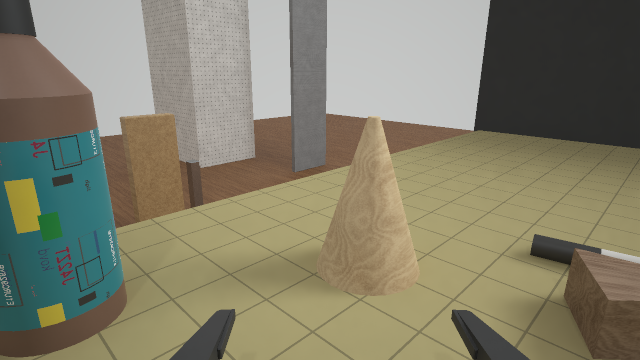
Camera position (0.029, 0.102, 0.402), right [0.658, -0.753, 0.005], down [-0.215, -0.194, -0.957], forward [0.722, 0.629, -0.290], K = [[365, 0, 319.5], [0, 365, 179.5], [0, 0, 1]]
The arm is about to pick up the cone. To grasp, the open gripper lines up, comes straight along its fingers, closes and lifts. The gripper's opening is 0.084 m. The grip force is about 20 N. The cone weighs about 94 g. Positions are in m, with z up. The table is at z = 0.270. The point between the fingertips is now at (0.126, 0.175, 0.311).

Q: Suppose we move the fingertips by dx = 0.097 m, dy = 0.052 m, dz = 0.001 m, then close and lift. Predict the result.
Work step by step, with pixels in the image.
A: Open fingertips: (307, 209) and (432, 209)
Their height above the table: 0.043 m
Way in: clear.
The fingers overlap it by 0.023 m from their tips.
Width at the pads: 0.046 m
Once gripped, the pads press on it about 20° from head-on.
Weight: about 94 g
Center of mass: (368, 227)
The pads can hold that.
Answer: It's held firmly, and lifts cleanly.

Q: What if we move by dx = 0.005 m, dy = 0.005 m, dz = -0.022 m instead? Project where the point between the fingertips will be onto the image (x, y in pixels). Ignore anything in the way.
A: (341, 347)

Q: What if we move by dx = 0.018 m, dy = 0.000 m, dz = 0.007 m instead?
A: (370, 279)

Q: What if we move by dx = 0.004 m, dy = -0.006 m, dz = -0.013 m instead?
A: (361, 342)
